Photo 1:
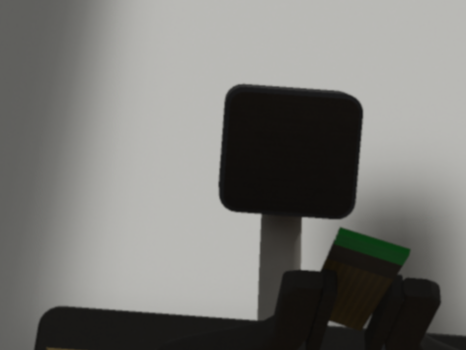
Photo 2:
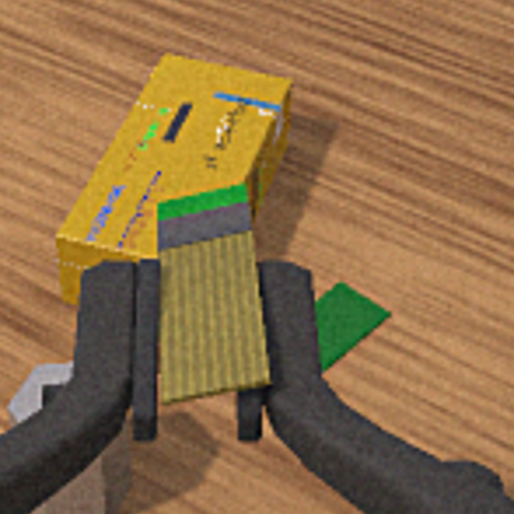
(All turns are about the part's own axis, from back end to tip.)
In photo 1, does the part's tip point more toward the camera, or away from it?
toward

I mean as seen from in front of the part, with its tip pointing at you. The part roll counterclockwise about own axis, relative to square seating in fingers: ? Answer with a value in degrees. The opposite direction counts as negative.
-13.8

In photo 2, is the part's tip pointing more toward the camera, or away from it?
away

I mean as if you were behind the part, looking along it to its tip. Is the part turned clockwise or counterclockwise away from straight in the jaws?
counterclockwise

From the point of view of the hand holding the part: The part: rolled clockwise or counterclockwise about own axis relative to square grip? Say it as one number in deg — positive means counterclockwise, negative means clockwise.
13.8
